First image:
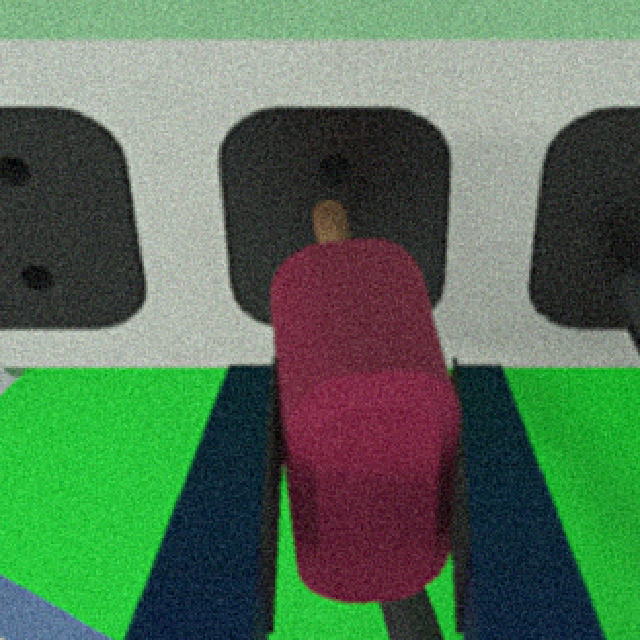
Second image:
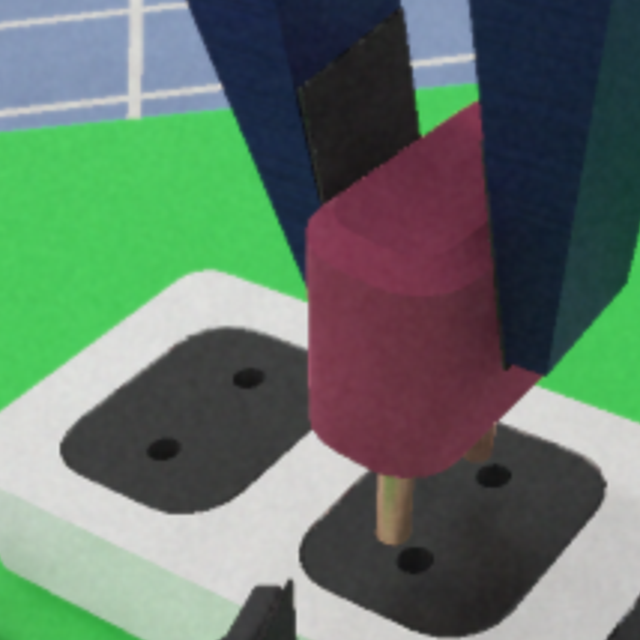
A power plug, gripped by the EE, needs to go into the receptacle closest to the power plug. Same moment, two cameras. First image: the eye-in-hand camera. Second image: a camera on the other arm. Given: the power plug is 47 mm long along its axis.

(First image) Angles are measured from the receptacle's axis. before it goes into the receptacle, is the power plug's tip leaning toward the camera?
no
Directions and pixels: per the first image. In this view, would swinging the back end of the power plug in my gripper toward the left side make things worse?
No
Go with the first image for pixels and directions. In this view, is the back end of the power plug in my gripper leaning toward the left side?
No
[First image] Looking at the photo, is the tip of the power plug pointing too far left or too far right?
It's pointing too far left.
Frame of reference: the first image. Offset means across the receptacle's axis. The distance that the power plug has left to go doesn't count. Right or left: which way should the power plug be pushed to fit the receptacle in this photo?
It should be pushed to the right.
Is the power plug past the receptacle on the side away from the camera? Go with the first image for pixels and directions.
Yes
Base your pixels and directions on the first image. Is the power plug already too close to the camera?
No
